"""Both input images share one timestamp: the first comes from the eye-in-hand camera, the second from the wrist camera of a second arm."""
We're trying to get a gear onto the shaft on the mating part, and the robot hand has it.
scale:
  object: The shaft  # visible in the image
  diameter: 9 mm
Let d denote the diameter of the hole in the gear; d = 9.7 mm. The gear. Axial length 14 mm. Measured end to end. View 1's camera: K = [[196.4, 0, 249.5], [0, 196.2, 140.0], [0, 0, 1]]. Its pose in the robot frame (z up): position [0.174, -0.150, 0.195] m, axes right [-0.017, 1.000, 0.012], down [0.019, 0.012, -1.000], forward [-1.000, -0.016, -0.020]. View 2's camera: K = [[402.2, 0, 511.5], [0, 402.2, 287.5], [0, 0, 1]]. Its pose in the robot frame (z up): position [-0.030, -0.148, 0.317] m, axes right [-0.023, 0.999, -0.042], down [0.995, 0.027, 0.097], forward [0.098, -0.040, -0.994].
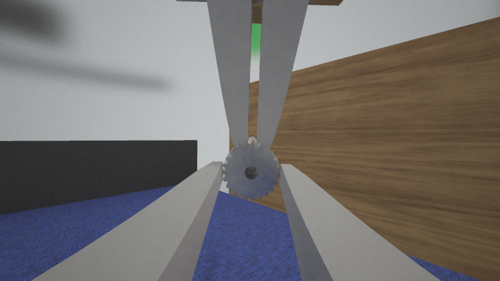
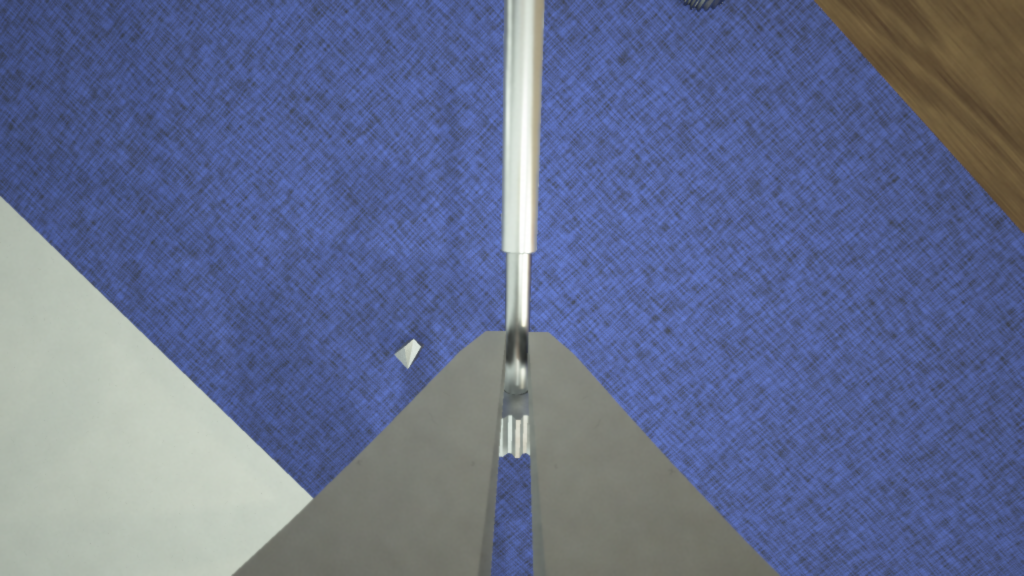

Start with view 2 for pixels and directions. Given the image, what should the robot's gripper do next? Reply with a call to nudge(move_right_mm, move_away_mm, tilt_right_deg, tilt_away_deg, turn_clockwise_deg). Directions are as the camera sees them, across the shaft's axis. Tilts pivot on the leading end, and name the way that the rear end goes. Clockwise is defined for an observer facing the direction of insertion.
nudge(-0.2, 0.1, 0, 0, 0)
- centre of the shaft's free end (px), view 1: (251, 167)
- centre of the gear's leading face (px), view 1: (251, 167)
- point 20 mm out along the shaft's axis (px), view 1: (250, 175)
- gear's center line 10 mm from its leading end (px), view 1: (251, 171)
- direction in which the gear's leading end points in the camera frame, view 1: [0.02, -0.16, 0.99]
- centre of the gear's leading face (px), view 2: (516, 388)
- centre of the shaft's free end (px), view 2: (516, 388)
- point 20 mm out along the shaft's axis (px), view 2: (515, 435)
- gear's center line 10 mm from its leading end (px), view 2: (516, 413)
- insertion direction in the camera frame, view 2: [0.02, -0.97, -0.23]
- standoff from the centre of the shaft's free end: 0.2 mm
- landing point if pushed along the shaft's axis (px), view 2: (516, 388)
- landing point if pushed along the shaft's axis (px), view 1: (251, 167)
